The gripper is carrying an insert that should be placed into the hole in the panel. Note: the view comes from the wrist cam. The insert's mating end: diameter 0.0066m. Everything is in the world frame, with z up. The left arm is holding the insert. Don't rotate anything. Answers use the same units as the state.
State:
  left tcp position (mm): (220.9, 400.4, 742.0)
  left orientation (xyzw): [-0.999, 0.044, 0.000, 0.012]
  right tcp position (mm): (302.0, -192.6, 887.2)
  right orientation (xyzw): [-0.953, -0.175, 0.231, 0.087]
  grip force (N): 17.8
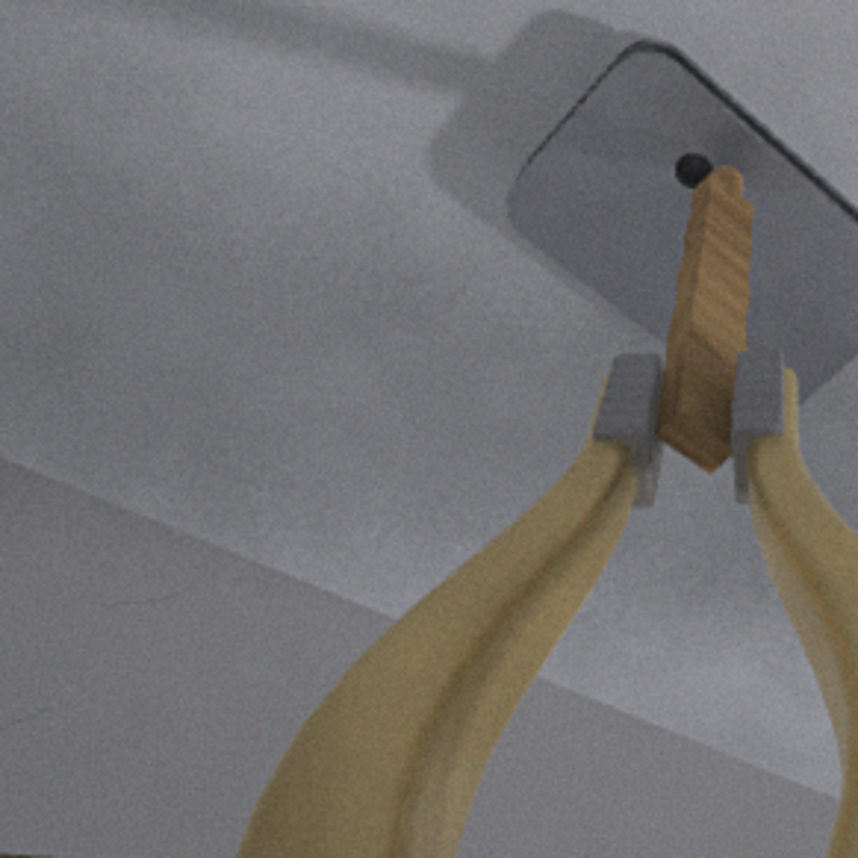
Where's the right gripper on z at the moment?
887.2 mm
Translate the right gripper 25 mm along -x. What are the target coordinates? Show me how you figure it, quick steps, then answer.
Now at (302.0, -192.6, 887.2)
Move by (-25.0, 0.0, 0.0)
x: 302.0 - 25.0 = 277.0
y: -192.6 + 0.0 = -192.6
z: 887.2 + 0.0 = 887.2
Answer: (277.0, -192.6, 887.2)
